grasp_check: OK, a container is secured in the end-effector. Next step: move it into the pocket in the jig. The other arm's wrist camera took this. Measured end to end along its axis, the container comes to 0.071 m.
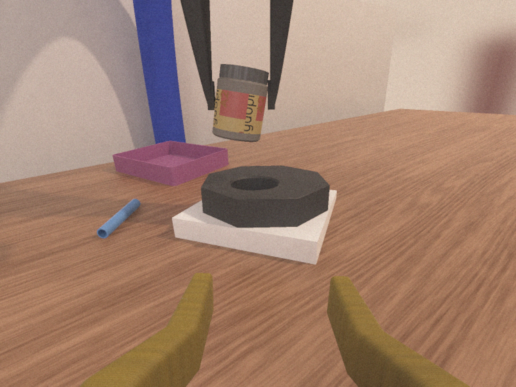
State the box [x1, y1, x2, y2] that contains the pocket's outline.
[230, 176, 278, 189]

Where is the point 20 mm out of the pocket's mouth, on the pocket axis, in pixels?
(254,165)

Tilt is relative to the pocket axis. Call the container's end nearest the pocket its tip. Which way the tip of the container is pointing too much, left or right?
It points too much to the left.

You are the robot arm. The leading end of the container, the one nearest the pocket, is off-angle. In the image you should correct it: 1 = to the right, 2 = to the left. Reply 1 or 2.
1

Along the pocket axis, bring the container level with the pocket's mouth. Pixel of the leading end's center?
(237,179)

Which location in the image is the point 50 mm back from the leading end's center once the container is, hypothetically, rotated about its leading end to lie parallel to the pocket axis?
(234,89)

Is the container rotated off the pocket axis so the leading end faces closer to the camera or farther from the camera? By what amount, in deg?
farther, 1°

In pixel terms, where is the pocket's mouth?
(254,182)

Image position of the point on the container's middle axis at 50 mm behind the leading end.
(242,89)

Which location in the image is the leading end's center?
(236,137)

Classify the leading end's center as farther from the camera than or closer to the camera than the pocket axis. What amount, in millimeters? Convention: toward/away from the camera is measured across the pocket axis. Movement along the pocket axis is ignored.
Hard to tell from this view: probably between 5.0 mm farther and 22.0 mm farther. I'd look again from closer, or from another side.

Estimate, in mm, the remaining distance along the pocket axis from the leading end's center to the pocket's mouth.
49.0 mm
